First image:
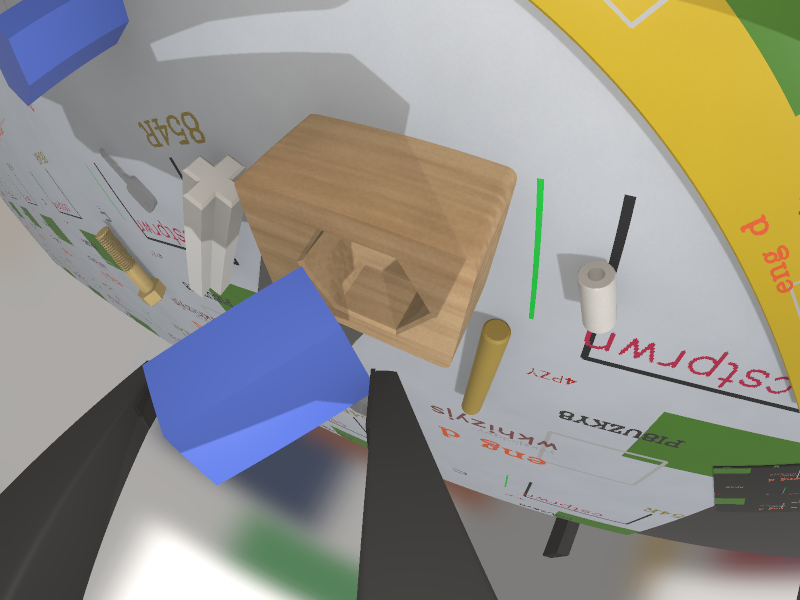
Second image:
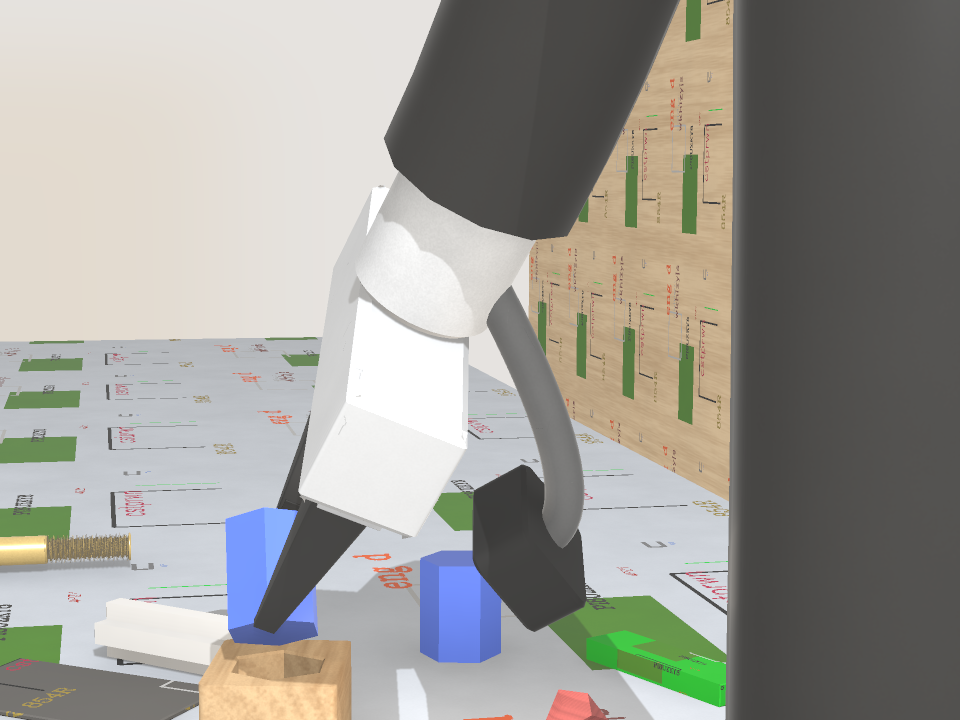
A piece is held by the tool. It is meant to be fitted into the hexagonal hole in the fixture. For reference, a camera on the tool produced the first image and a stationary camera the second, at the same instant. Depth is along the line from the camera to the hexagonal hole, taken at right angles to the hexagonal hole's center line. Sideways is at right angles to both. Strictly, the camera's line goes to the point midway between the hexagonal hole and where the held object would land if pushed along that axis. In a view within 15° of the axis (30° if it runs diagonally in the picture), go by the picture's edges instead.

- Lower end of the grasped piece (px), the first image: [336, 328]

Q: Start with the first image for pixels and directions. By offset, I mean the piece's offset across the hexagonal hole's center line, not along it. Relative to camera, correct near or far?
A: Near
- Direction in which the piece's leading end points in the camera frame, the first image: [0.83, -0.51, 0.23]

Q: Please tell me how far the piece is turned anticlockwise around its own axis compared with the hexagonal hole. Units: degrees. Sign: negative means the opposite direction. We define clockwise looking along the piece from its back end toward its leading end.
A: 2.1

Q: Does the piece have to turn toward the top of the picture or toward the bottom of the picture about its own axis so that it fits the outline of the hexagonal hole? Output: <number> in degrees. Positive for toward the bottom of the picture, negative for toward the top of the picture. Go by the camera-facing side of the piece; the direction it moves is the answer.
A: 2.1
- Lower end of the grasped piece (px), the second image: [273, 632]
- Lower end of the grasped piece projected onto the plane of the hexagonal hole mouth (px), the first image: [360, 290]
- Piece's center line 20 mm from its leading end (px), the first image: [267, 371]
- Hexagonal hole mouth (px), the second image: [277, 664]

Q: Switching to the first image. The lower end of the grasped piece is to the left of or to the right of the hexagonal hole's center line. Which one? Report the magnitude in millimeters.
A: 0.5 mm right

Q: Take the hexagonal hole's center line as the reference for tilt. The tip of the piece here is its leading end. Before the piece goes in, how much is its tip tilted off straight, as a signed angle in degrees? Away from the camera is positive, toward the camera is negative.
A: -18.2°

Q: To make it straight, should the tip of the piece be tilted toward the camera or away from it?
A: The tip should be tilted 18.2° away from the camera.
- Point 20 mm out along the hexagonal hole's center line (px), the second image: [276, 613]
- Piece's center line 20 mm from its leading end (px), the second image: [271, 582]
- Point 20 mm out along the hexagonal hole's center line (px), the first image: [320, 351]
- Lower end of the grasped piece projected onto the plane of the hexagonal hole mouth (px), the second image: [273, 664]
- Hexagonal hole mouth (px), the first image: [360, 287]

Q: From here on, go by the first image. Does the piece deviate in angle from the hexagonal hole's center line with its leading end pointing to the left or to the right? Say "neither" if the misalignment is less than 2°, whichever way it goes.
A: Right

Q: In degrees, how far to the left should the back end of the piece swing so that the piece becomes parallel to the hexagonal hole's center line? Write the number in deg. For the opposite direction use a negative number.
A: -26.2

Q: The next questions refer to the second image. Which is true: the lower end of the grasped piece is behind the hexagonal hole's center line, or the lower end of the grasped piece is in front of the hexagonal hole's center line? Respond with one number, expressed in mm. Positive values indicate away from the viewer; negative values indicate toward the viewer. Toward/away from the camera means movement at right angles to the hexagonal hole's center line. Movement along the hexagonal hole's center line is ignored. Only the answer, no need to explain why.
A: 0.2

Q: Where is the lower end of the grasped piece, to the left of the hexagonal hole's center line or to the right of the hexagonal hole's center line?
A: Left
